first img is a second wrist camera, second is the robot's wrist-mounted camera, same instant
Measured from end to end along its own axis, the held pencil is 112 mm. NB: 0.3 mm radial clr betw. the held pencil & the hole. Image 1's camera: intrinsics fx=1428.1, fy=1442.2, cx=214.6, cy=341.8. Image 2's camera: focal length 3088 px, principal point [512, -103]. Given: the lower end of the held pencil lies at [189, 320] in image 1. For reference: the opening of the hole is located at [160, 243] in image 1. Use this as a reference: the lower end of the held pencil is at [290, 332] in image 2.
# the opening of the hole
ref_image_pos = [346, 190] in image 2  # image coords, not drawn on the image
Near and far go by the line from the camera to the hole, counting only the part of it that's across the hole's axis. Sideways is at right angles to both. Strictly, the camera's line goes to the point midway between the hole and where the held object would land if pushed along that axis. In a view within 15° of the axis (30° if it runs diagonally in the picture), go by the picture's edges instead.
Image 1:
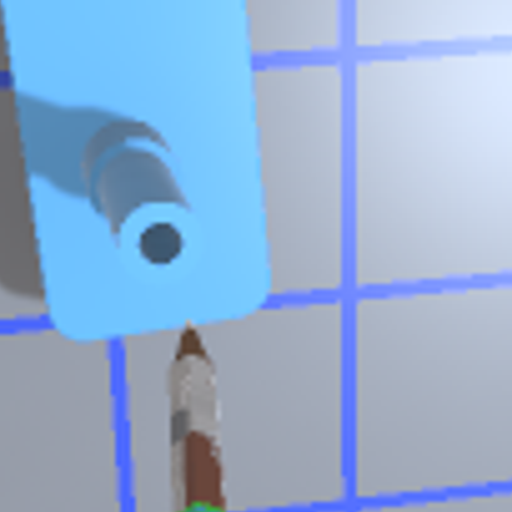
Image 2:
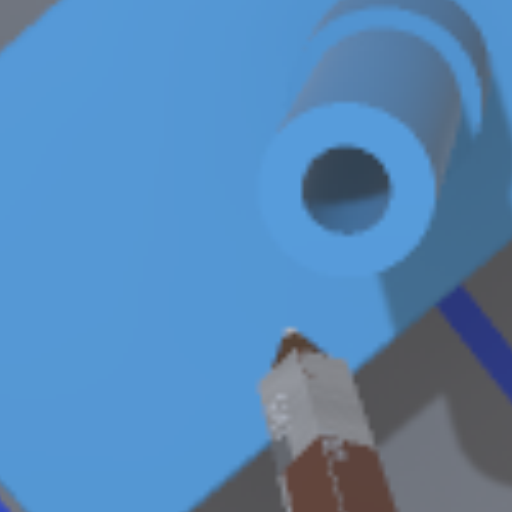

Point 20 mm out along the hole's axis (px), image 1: [176, 280]
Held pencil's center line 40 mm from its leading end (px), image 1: [197, 476]
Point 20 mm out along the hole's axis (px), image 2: [322, 245]
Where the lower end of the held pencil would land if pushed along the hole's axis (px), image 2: [344, 205]
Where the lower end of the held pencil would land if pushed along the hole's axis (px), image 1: [155, 238]
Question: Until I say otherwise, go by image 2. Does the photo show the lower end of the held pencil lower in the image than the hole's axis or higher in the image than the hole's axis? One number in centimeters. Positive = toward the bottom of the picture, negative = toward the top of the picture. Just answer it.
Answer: 0.14
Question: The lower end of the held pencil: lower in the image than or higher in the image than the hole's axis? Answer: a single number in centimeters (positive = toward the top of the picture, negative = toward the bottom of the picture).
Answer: -0.14
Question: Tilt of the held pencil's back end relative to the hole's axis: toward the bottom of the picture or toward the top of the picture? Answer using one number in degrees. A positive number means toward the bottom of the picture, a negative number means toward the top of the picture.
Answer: 0.8
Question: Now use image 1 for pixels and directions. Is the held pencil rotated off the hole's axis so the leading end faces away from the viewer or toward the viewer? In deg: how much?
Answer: Toward, 5.4 deg
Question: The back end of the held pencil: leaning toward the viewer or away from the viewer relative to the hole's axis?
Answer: Away
